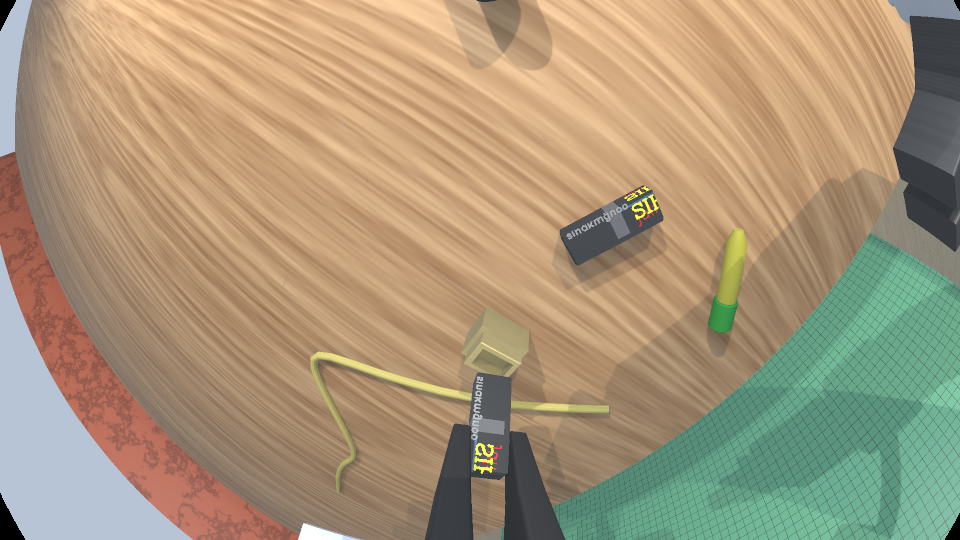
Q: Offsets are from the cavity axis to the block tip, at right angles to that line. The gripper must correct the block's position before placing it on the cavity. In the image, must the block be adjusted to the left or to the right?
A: To the left
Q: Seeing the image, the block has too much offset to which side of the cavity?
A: The right
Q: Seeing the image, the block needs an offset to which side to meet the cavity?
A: The left
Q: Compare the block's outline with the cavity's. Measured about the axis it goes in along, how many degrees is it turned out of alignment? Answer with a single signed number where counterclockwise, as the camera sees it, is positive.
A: +17 degrees
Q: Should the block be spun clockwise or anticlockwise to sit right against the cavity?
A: clockwise
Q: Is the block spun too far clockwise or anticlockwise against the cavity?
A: anticlockwise
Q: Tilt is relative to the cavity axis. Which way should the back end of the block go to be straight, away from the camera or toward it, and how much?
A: Toward the camera, 17 degrees.
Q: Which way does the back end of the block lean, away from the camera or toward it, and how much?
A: Away from the camera, 17 degrees.
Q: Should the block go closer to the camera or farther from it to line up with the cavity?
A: Closer
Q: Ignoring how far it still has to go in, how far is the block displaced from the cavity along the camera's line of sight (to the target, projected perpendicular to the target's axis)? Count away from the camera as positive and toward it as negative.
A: +2.0 mm
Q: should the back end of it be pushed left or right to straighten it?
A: left
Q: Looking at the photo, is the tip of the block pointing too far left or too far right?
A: It's pointing too far left.
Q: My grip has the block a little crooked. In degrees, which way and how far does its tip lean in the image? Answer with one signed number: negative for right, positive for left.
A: 5°
